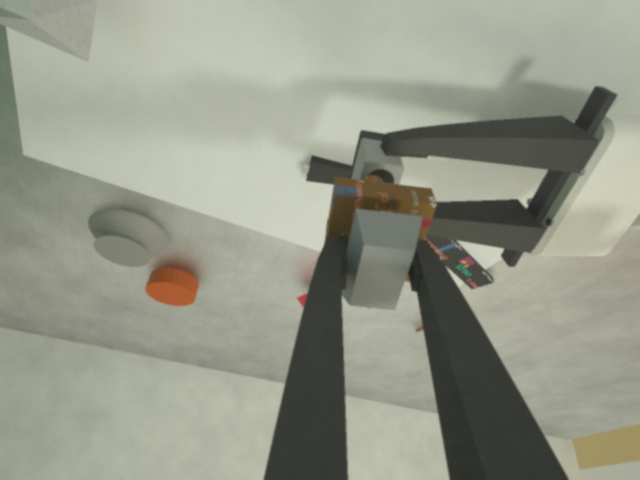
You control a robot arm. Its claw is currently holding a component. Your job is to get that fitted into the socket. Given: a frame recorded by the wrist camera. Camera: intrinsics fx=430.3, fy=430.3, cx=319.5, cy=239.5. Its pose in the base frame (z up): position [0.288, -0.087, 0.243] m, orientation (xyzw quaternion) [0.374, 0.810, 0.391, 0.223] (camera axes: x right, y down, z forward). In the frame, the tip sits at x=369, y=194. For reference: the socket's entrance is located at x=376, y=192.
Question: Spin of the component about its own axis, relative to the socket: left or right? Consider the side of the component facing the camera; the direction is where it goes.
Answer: left
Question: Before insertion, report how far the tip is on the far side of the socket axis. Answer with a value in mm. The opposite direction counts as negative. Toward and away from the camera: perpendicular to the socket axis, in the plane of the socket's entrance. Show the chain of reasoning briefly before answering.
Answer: Tip at x=369, y=194, socket at x=376, y=192
Gap along the axis ≈ 2.4 mm
Pushed straight in, it lands at x=369, y=192
Its miss has a component of 1.3 px closer to the camera
Scale that way ≈ 1.72 px/mm
Offset = 1.3 / 1.72 = 0.8 mm
Answer: -0.8
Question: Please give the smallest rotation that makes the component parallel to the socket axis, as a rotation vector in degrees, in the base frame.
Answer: [0, 0, 0]
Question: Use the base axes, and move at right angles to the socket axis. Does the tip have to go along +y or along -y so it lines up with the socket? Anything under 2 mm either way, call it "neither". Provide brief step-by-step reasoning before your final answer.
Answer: Move right ≈ 3.5 mm, along [-0.76, 0.65, -0.10]
Move farther from the camera ≈ 0.7 mm, along [0.61, 0.75, 0.25]
y: 3.5 × 0.65 + 0.7 × 0.75 = 2.8 mm
Answer: +y
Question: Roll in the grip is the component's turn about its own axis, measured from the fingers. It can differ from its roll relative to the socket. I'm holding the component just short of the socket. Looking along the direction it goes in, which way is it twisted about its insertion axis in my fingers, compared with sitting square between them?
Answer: Clockwise
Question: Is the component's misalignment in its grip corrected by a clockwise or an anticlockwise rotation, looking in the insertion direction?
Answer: Anticlockwise
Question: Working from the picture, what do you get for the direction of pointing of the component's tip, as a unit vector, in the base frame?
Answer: [0.24, 0.13, -0.96]
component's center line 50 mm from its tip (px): x=378, y=261
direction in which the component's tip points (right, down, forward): [0.02, -0.61, 0.79]
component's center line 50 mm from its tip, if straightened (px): x=378, y=261
